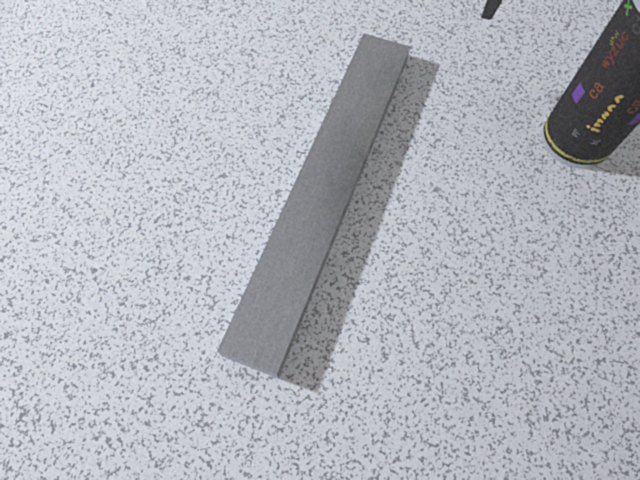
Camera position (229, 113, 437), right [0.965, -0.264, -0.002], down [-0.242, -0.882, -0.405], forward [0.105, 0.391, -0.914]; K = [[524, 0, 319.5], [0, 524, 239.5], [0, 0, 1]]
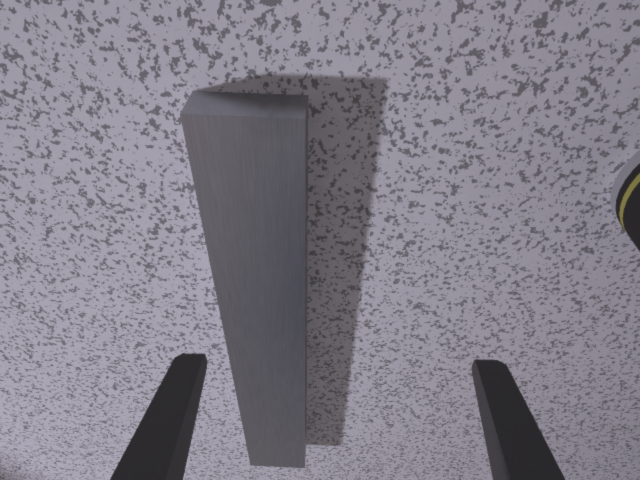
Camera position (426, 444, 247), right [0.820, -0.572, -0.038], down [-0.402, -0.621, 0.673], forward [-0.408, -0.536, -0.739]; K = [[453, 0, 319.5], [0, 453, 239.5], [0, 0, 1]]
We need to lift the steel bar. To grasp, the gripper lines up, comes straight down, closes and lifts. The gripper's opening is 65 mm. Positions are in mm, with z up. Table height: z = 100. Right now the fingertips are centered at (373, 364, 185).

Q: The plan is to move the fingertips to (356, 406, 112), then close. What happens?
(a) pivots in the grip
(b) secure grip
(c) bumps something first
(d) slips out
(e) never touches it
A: a

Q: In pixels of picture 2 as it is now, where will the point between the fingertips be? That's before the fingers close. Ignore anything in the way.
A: (225, 118)

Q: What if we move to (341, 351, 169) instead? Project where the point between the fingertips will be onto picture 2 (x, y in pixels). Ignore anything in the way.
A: (276, 364)

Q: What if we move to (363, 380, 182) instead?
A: (264, 326)

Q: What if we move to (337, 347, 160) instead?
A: (278, 350)

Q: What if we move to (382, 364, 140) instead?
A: (363, 225)
